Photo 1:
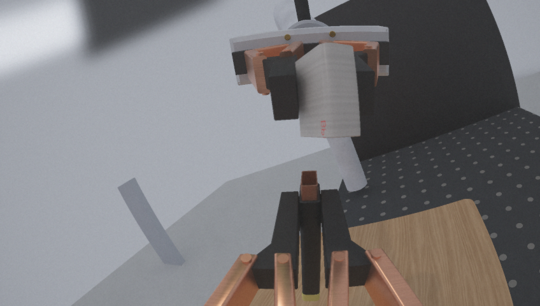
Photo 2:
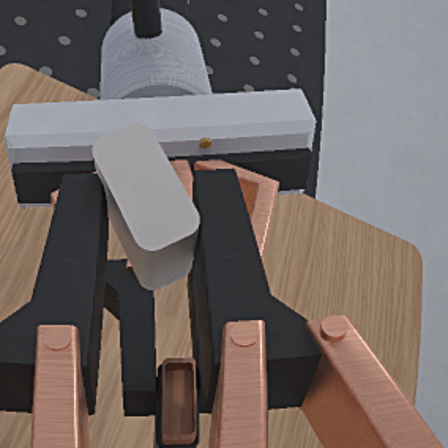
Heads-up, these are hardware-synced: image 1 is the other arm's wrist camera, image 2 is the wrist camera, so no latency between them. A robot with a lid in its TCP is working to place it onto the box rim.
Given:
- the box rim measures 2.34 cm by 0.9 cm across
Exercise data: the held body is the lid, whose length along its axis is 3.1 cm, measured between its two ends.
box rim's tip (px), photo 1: [309, 177]
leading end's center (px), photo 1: [327, 136]
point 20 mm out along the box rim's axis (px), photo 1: [307, 142]
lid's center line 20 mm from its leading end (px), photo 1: [324, 83]
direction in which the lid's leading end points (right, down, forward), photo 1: [0.06, 0.99, 0.10]
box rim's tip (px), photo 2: [179, 398]
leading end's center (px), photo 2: [147, 235]
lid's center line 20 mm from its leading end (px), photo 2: [145, 205]
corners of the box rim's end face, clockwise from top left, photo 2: [162, 358], [195, 357], [196, 439], [162, 440]
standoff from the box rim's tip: 30 mm
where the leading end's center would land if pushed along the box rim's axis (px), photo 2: [147, 284]
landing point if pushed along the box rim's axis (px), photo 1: [329, 207]

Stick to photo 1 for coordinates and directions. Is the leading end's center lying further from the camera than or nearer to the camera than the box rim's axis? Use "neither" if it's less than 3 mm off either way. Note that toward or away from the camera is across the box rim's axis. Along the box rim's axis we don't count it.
nearer

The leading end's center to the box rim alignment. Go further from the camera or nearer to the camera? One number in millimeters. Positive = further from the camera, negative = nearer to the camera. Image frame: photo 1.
35

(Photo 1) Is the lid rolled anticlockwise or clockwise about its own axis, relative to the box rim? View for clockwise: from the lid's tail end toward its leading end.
anticlockwise

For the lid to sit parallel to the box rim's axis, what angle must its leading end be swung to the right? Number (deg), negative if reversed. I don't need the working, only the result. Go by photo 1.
0

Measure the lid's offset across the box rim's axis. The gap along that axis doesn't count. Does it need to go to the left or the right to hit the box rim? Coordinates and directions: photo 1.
left

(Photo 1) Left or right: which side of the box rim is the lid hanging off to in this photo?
right

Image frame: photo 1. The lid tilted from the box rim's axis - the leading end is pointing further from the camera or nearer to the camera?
nearer

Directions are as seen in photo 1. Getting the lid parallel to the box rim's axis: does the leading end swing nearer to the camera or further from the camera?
further

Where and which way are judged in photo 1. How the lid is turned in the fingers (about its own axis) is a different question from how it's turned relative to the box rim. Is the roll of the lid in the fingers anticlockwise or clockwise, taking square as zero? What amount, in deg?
anticlockwise, 25°

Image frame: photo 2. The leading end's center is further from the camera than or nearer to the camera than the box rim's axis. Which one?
further

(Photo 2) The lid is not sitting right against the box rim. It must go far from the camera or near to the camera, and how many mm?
Near to the camera, by 34 mm.

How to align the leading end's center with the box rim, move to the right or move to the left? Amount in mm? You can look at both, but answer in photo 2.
right, 11 mm
